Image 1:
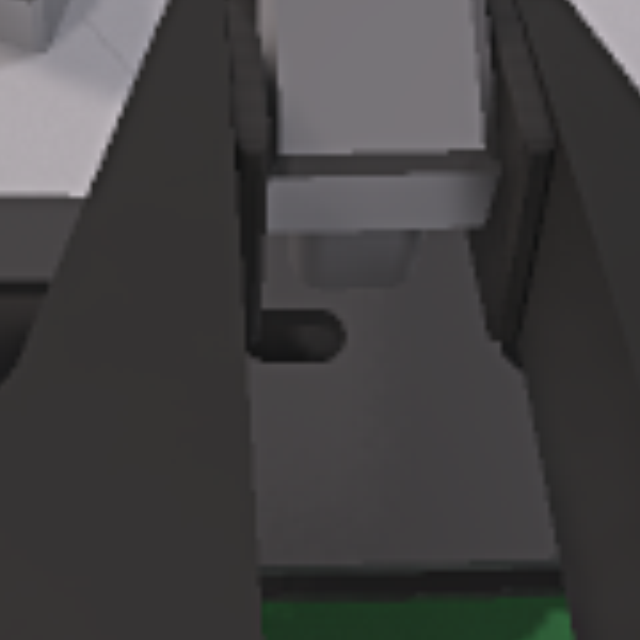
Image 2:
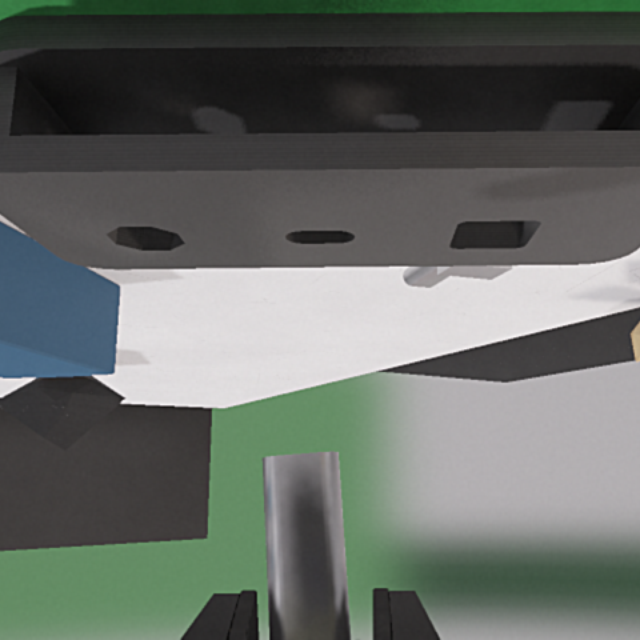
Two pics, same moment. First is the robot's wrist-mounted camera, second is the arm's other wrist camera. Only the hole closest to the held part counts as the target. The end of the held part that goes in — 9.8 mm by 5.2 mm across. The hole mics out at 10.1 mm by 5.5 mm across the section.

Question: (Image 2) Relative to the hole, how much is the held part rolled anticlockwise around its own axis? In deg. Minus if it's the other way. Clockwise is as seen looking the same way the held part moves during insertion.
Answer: 0.0
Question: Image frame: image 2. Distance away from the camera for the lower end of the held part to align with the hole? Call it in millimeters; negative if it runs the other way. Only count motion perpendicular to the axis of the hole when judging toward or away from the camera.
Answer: 4
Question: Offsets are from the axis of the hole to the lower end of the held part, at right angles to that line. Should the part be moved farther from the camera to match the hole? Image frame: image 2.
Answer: Yes
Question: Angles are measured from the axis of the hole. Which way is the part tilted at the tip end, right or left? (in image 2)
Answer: Left
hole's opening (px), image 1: (293, 335)
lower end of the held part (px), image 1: (354, 257)
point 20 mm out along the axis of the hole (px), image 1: (311, 257)
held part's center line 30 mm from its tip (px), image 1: (374, 91)
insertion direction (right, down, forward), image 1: [0.00, 0.43, 0.90]
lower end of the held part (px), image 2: (300, 455)
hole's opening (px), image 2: (320, 237)
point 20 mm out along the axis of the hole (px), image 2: (319, 374)
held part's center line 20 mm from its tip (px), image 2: (309, 623)
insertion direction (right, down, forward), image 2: [-0.01, -0.97, 0.23]
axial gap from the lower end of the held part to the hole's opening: 31 mm
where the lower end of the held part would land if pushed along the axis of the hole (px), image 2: (302, 226)
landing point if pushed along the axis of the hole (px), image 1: (318, 380)
